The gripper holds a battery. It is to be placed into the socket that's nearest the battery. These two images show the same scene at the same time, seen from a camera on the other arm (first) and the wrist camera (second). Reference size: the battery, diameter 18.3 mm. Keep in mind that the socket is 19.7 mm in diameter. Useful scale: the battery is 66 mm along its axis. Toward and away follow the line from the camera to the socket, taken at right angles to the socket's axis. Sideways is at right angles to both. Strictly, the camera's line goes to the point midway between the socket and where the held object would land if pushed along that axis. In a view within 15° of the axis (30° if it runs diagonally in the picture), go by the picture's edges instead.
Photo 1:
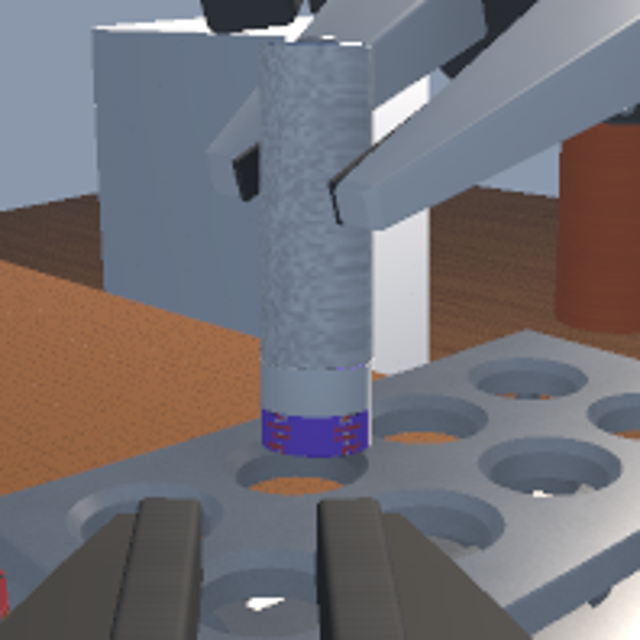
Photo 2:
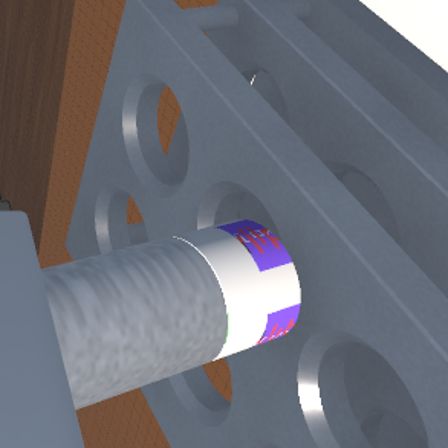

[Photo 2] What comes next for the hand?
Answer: Swing the battery's tail end 2 degrees toward the top of the picture and 8 degrees away from the viewer, pivoting on its tip. Move the battery 4.0 mm toward the top of the picture and 4.3 mm away from the viewer. Then guide it straight in.
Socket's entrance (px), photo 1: (295, 463)
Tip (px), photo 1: (316, 444)
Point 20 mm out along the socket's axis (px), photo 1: (293, 346)
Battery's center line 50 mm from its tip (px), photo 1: (316, 139)
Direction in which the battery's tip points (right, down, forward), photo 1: [0.00, 1.00, 0.06]
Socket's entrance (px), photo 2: (239, 254)
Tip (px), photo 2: (255, 277)
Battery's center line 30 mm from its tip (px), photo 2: (95, 326)
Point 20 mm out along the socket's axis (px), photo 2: (129, 279)
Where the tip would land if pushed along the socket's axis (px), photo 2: (262, 275)
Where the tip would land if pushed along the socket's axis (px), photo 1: (316, 451)
